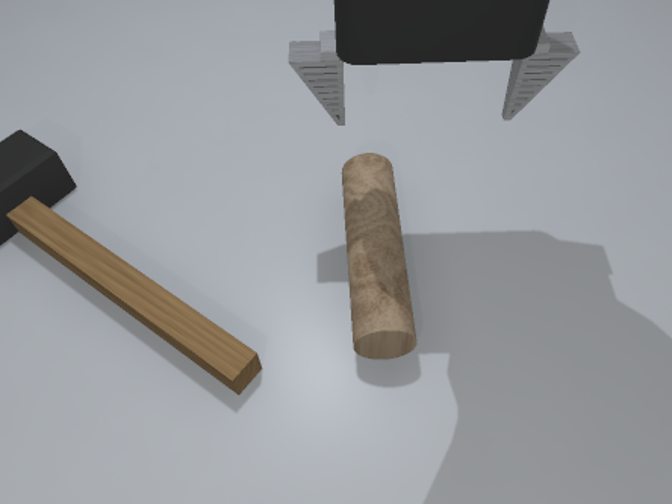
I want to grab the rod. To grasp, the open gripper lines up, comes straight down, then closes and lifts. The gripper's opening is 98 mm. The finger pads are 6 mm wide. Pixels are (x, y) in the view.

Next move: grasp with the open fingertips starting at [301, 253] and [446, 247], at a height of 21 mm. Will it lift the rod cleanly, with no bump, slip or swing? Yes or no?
Yes
